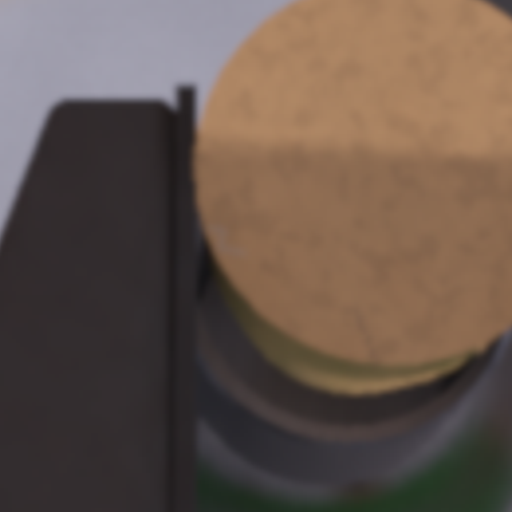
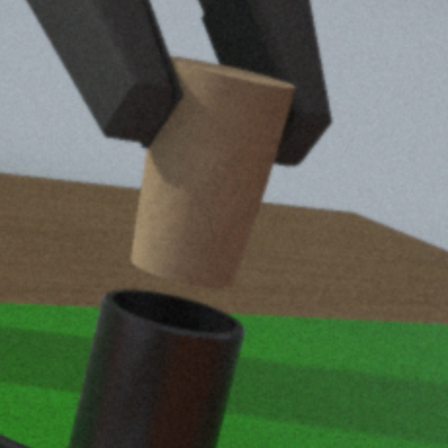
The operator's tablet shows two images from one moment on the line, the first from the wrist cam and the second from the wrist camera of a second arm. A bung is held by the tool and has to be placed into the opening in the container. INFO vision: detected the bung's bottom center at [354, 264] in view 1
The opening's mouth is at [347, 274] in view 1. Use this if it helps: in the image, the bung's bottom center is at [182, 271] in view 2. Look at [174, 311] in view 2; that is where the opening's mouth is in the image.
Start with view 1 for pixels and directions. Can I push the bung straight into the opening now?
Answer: Yes. It's lined up and straight, so guide it straight in.
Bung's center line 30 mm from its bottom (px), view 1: [389, 172]
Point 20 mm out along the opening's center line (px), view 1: [367, 221]
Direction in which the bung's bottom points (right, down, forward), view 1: [0.00, 0.24, 0.97]
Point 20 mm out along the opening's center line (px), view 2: [204, 186]
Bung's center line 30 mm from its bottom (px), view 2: [228, 80]
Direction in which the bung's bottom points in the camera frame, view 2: [-0.23, 0.96, 0.14]
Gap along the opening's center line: 6.3 mm
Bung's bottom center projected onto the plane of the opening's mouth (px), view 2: [173, 310]
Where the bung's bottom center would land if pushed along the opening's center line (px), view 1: [348, 279]
